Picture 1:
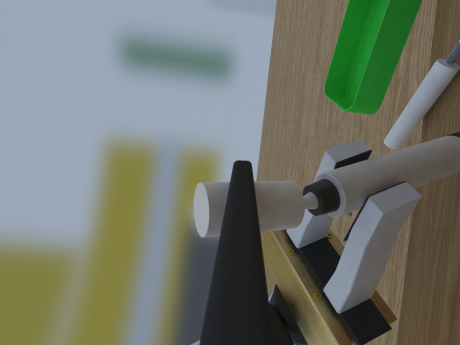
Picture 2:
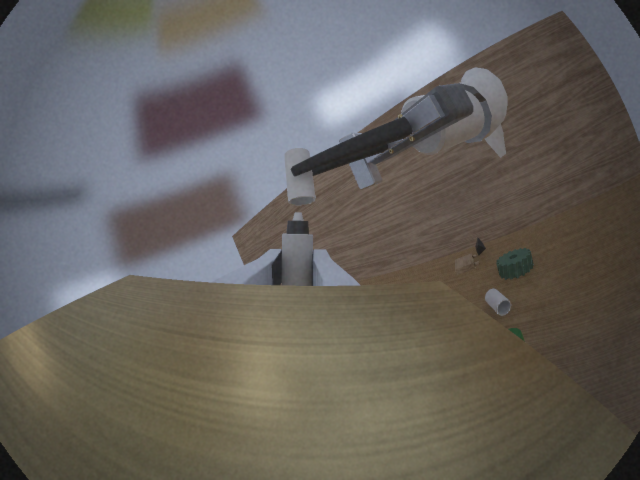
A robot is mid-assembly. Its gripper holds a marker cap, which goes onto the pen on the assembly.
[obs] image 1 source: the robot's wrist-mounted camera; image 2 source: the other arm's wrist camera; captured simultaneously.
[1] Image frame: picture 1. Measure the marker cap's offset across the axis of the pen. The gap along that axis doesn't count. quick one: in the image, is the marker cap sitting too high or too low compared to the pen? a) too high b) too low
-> a
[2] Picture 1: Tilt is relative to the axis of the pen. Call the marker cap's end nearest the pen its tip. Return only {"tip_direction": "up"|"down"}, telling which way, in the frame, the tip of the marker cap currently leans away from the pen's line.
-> {"tip_direction": "down"}
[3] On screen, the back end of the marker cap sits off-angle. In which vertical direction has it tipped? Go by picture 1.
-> Up
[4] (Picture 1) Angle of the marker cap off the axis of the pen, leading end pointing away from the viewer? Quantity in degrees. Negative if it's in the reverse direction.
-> 5
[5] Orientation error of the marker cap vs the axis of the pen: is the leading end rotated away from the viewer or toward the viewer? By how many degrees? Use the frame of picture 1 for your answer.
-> away, 5°
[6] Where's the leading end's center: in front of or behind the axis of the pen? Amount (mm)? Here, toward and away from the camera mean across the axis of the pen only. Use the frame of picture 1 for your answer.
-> in front, 6.1 mm
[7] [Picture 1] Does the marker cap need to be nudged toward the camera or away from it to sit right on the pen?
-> Away from it
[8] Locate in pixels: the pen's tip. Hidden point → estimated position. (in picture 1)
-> (301, 204)
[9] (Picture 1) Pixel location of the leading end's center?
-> (290, 204)
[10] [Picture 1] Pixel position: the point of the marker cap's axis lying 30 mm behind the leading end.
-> (219, 208)
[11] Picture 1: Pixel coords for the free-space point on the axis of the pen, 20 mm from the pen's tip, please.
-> (260, 217)
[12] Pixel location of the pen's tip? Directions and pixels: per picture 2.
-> (298, 212)
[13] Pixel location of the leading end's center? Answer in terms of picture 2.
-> (302, 201)
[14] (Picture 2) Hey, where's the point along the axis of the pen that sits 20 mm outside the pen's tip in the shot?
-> (299, 182)
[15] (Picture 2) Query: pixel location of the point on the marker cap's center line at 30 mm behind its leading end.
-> (297, 162)
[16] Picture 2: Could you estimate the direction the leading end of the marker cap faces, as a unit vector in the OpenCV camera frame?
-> [0.12, 0.98, -0.18]
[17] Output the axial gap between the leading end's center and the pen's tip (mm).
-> 8.5 mm
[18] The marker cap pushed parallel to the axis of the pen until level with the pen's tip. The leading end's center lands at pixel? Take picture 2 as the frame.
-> (301, 213)
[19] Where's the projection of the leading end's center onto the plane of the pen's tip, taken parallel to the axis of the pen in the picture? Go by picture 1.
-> (308, 198)
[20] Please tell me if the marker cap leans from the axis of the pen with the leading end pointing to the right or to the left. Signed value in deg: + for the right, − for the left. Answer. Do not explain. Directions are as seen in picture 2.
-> 8
